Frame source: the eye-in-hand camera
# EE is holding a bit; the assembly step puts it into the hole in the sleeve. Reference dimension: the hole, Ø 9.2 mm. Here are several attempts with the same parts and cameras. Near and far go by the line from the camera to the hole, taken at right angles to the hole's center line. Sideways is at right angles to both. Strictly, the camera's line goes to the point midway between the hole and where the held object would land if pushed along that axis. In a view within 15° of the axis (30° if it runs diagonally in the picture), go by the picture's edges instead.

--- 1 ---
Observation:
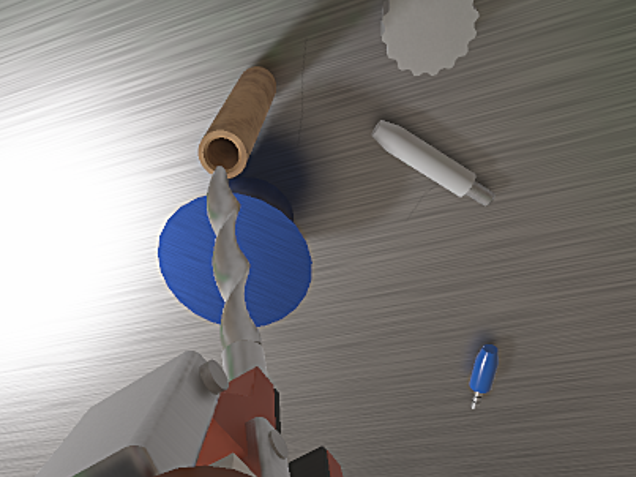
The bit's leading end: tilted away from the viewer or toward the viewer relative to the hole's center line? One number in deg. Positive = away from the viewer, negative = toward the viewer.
-4
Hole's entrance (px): [222, 155]

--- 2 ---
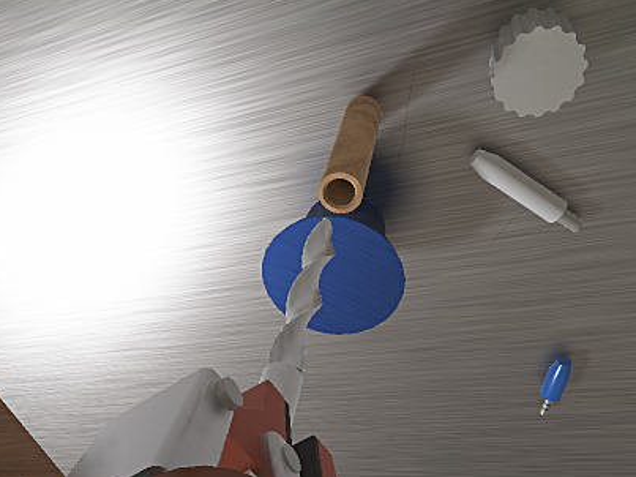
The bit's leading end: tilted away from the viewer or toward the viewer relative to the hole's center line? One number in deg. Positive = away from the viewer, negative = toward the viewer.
0
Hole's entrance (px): [340, 193]

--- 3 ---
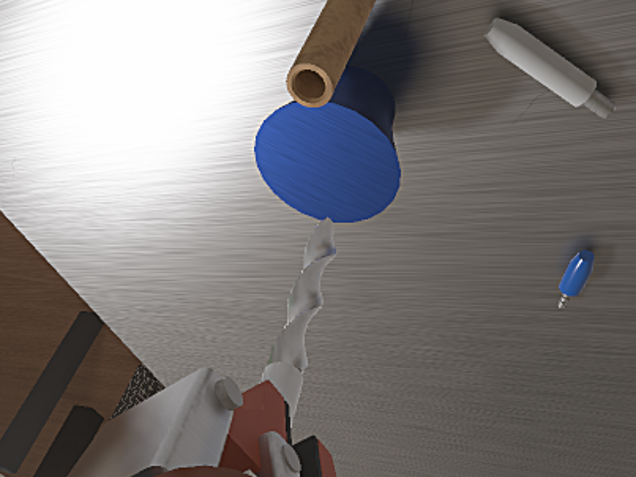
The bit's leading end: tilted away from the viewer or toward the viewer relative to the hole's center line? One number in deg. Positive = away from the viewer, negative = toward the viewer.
17
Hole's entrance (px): [309, 86]

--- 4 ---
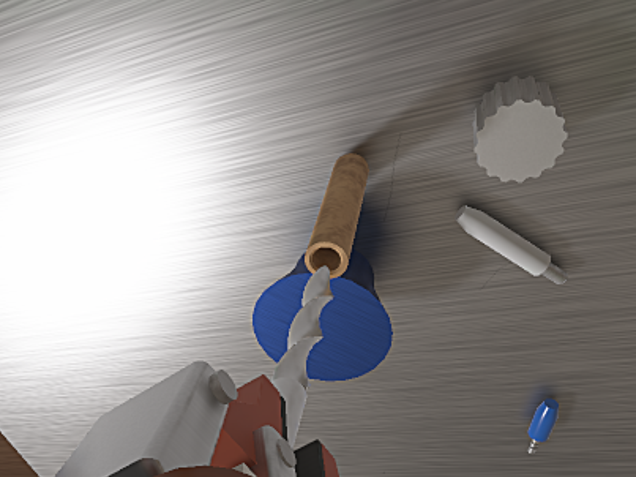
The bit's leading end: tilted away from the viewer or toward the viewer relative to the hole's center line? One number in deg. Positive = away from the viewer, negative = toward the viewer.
11
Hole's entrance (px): [326, 260]

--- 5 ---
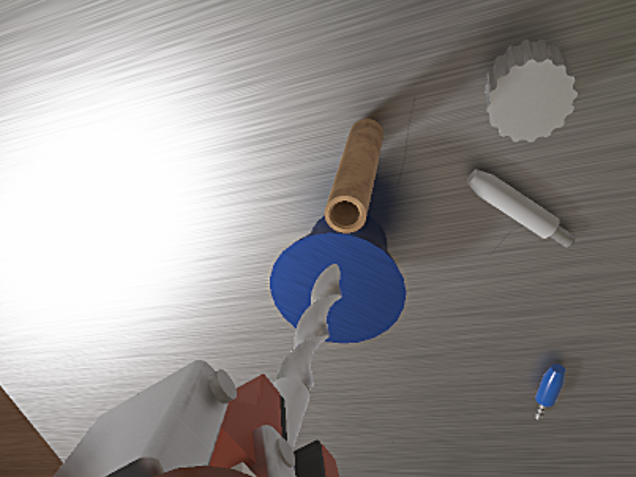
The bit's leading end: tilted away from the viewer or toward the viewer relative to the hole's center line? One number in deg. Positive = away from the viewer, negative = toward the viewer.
10
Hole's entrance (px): [345, 214]

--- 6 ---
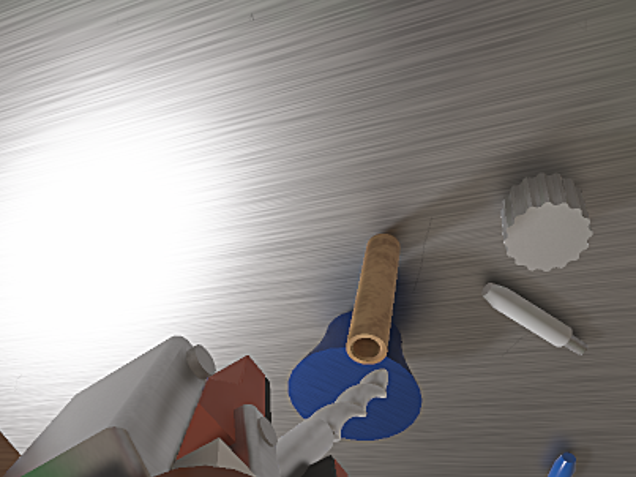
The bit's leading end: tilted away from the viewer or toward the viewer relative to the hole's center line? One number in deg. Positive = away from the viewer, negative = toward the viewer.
31
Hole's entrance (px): [366, 349]

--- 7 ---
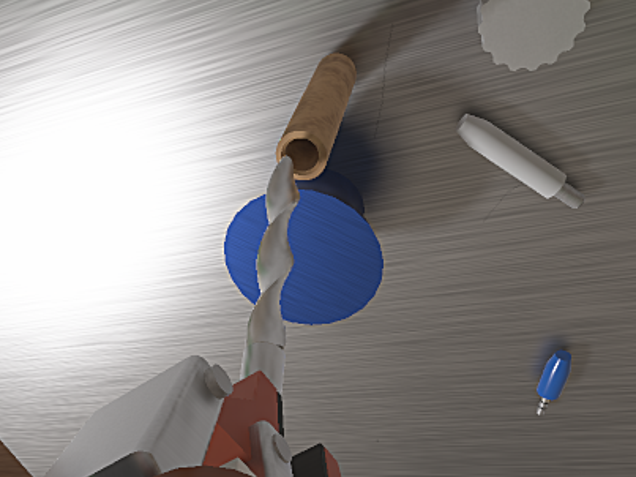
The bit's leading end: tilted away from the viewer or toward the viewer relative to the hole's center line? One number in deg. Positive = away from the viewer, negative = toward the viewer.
-9
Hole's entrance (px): [301, 156]
